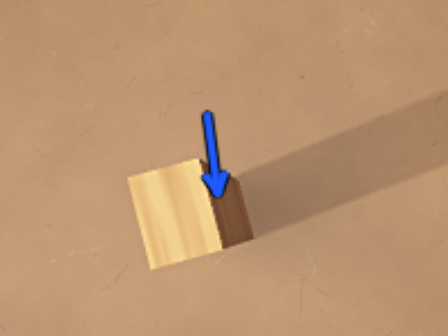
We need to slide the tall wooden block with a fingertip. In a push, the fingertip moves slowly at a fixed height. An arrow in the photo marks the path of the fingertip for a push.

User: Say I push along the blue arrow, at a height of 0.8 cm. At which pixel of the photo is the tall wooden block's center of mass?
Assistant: [204, 214]

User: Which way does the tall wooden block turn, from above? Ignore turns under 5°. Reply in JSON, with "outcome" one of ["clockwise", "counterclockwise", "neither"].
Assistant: {"outcome": "neither"}
